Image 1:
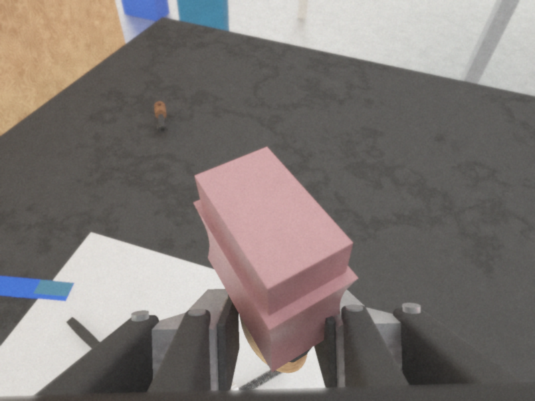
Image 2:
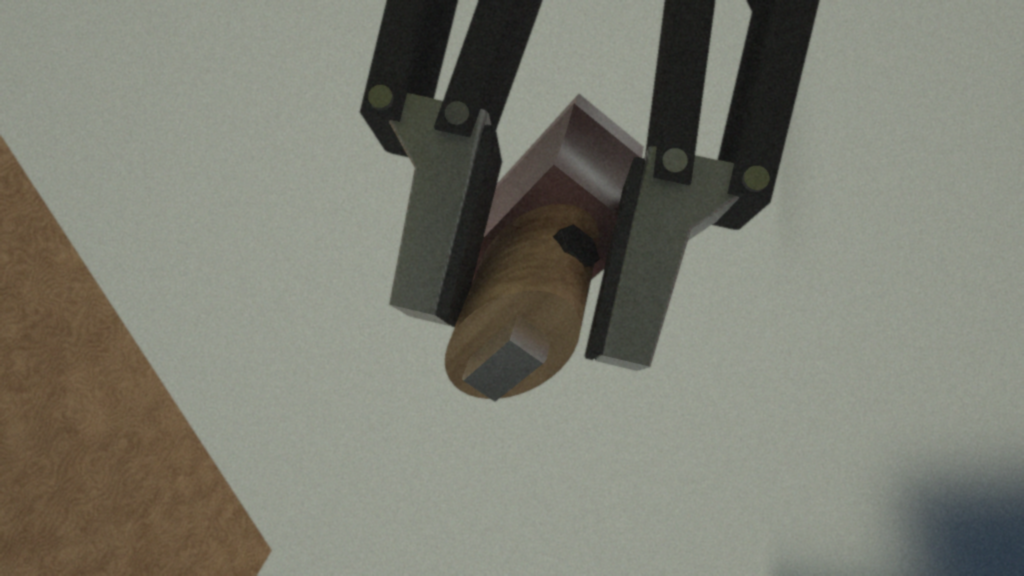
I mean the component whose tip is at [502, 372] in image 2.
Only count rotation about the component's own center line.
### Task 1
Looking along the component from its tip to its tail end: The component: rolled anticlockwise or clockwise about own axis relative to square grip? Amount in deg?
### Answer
29° clockwise
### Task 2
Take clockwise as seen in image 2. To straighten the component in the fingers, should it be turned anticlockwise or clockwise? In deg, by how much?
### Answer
29° anticlockwise
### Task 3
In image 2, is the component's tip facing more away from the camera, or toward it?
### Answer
toward
